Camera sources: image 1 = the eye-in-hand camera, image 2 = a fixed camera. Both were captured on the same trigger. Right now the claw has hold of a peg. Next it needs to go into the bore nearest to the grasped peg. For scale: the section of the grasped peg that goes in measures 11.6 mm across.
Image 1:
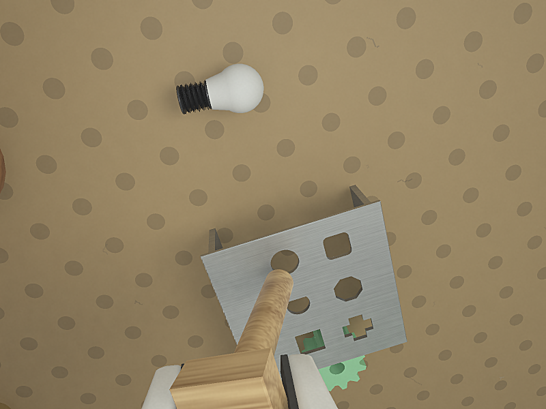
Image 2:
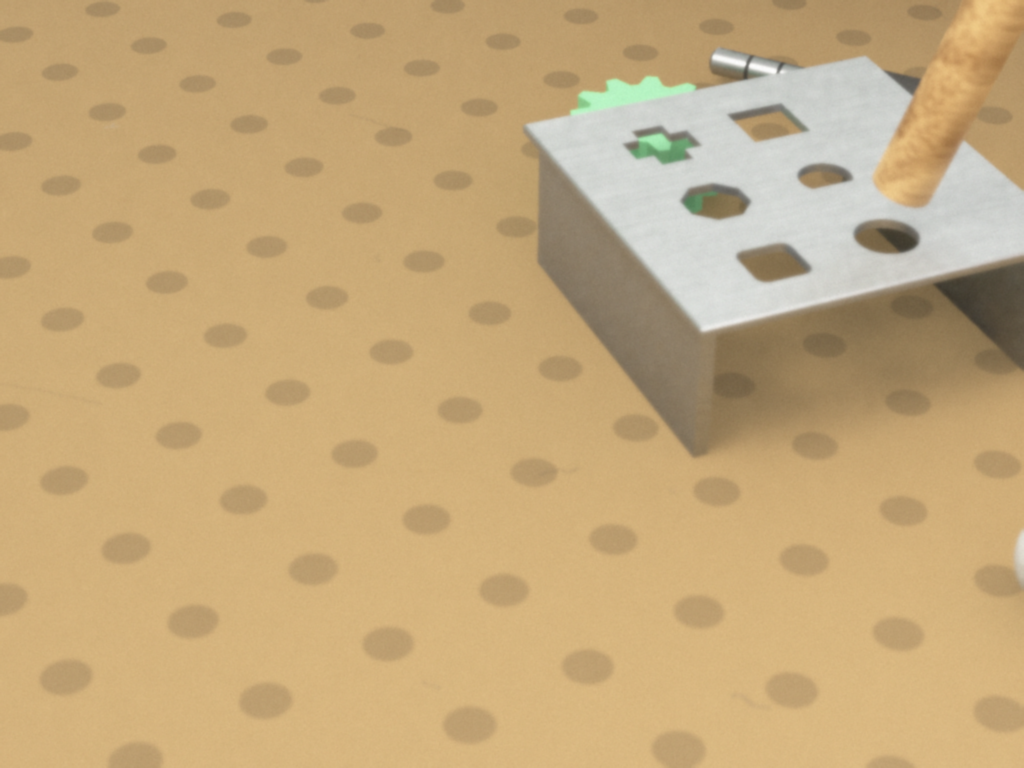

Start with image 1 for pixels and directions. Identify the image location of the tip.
(279, 282)

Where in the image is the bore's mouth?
(284, 262)

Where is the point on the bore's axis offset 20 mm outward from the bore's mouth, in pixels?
(292, 289)

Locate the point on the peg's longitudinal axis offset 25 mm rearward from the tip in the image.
(268, 312)

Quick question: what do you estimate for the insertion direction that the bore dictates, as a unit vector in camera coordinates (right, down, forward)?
[-0.12, -0.39, 0.91]

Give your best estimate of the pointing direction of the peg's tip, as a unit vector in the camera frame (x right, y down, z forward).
[0.17, -0.26, 0.95]

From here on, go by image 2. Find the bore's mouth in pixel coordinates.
(886, 236)

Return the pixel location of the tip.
(901, 187)

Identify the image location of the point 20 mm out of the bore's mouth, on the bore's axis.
(897, 141)

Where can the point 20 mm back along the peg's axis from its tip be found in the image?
(947, 101)

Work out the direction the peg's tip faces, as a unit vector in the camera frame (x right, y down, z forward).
[-0.30, 0.72, 0.63]

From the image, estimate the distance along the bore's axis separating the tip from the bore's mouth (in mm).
7.4 mm

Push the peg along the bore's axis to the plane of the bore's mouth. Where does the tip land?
(897, 221)

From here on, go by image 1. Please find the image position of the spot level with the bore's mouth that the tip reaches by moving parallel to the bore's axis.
(277, 272)

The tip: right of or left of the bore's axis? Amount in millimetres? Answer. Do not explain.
Left, 4.3 mm

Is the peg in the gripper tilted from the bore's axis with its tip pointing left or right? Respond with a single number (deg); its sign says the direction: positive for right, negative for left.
+14

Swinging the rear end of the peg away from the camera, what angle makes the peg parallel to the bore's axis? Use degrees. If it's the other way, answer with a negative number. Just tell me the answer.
+11

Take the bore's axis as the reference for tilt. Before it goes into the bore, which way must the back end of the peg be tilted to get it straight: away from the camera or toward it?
The back end must be tilted 11° away from the camera.

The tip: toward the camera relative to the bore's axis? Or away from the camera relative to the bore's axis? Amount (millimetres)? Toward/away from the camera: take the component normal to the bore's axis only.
Away, 4.0 mm

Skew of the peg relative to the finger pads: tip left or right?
Right

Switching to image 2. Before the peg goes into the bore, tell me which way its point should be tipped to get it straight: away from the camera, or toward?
Toward
